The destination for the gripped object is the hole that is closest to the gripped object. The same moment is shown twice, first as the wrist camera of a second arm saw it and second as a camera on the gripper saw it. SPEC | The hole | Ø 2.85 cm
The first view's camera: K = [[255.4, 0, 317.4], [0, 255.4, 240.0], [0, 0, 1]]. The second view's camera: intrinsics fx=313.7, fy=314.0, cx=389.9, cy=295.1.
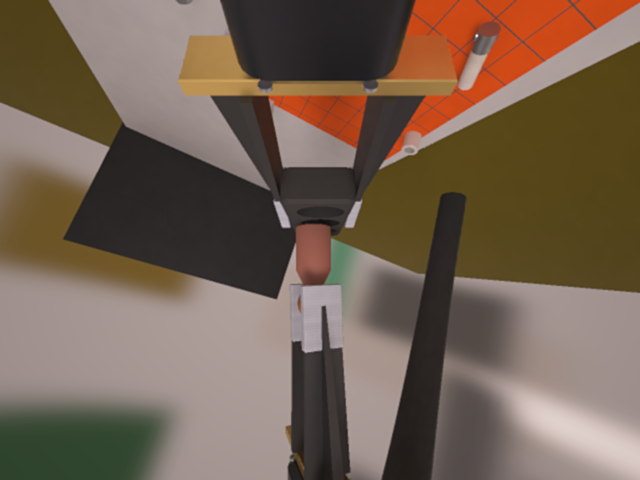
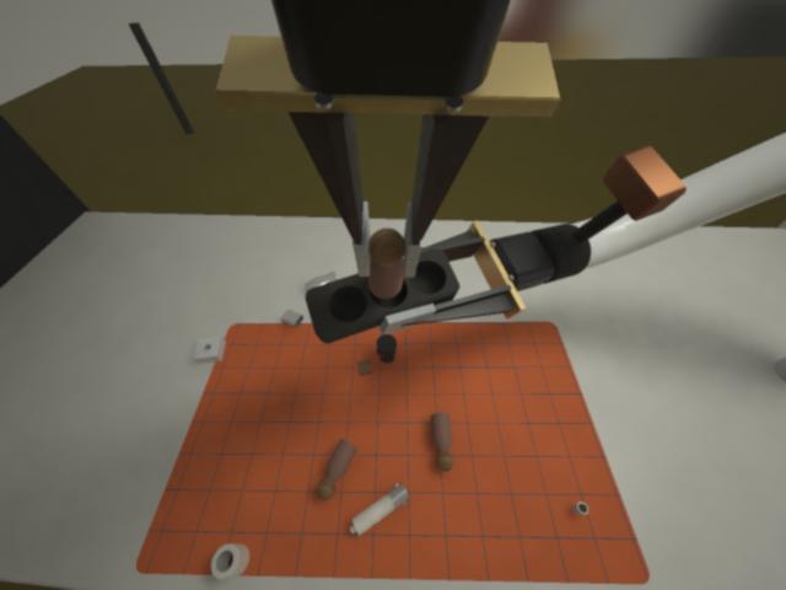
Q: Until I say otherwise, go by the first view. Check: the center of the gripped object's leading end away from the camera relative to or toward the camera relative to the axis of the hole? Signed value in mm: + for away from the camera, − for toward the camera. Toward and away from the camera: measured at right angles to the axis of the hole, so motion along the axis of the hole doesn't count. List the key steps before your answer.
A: The first view: leading end at x=313, y=227, hole at x=320, y=223
The second view: leading end at x=385, y=283, hole at x=388, y=290
Let g be the gap along the axis, d the offset away from the first view's camera, and s the offset to the right in the first view
s ≈ -4.8 mm
In the first view it looks 2.7 mm out along the axis: 0.98 g + 0.2 d = 2.7
In the second view it looks -2.7 mm across the axis (right is positive): -0.93 d + 0.36 s = -2.7
Solving: g = 2.5 mm, d = 1.0 mm
Answer: 1.0
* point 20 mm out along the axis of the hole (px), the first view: x=320, y=251
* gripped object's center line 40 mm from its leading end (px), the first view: x=313, y=283
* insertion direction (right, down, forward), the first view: [0.00, -0.99, 0.13]
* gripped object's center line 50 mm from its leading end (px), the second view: x=386, y=250
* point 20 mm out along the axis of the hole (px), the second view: x=389, y=279
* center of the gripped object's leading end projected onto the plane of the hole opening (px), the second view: x=385, y=284
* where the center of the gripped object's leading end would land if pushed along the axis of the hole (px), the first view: x=313, y=223
